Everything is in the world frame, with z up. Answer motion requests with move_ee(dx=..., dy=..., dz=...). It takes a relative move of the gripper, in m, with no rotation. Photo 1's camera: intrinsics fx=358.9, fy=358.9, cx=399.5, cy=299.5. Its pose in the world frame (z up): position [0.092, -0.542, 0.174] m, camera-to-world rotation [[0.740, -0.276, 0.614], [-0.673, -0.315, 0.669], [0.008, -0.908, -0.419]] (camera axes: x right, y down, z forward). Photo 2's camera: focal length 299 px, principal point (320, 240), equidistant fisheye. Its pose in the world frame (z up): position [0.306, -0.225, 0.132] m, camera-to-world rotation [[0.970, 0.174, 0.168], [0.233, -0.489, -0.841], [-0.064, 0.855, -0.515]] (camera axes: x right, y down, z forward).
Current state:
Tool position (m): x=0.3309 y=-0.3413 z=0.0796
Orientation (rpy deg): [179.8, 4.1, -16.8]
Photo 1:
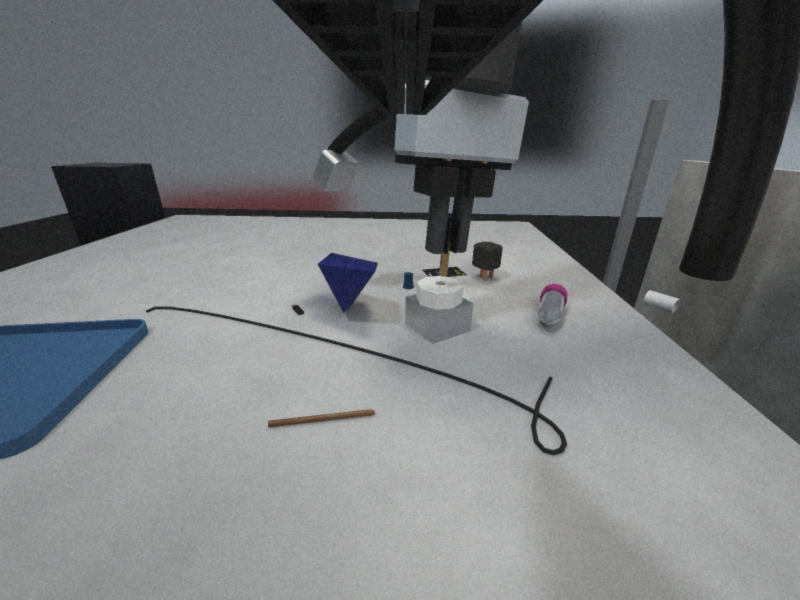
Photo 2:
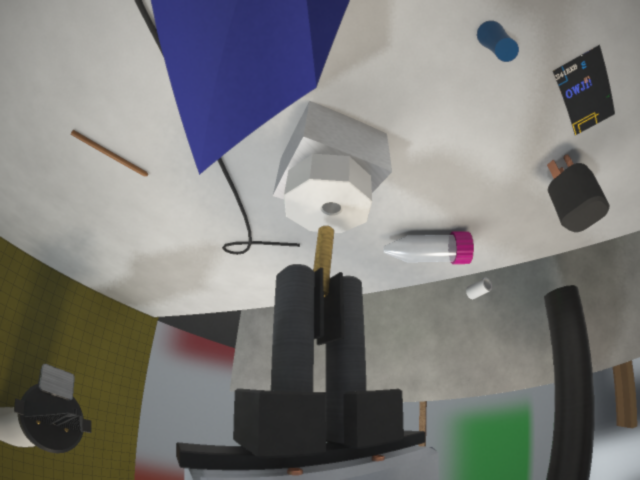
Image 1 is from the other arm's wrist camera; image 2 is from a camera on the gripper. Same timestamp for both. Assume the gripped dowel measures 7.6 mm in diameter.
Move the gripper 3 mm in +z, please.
move_ee(dx=0.0000, dy=0.0000, dz=0.0030)
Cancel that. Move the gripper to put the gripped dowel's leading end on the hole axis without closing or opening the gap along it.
move_ee(dx=0.0010, dy=0.0036, dz=0.0000)
